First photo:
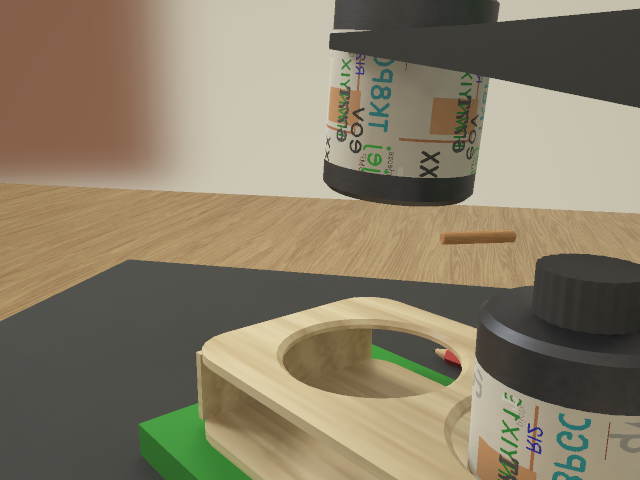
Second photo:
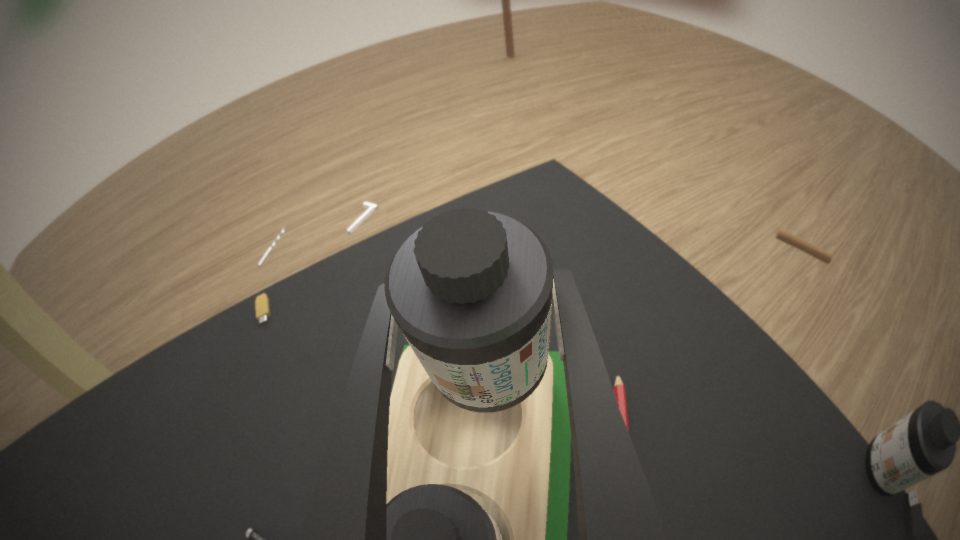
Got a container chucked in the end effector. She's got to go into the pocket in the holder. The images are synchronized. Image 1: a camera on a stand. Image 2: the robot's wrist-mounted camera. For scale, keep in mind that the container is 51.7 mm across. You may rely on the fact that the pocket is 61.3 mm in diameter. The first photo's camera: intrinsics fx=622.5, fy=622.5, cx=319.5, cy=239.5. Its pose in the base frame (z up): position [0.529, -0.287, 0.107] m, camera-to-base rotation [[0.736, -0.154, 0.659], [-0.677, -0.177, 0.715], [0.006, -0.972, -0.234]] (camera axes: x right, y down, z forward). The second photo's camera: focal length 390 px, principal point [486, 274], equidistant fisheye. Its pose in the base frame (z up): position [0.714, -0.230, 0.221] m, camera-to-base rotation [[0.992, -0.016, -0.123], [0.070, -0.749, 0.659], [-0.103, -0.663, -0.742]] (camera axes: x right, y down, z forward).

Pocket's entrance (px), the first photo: [371, 352]
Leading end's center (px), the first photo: [396, 189]
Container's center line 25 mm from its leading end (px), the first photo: [404, 116]
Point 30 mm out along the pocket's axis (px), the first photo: [373, 268]
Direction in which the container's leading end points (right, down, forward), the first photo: [-0.07, 0.95, 0.29]
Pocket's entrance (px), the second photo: [466, 413]
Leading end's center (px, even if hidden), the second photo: [487, 357]
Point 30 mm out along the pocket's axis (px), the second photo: [457, 390]
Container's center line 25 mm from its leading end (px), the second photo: [481, 329]
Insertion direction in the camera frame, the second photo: [0.10, 0.66, 0.74]
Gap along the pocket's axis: 0.0541 m
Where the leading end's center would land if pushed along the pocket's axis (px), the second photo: [497, 404]
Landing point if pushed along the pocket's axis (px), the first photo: [391, 335]
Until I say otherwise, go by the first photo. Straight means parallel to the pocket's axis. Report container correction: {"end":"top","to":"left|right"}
{"end":"top","to":"left"}
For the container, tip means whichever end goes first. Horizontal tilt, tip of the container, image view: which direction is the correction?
Right
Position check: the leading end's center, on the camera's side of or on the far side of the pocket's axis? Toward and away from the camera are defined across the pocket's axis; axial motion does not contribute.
Far side
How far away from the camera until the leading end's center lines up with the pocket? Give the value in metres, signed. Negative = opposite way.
-0.0165
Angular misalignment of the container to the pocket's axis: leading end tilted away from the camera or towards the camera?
Away
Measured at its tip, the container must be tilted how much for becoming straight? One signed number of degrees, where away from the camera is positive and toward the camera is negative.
-3°
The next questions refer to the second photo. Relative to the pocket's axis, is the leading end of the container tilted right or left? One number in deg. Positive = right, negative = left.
1
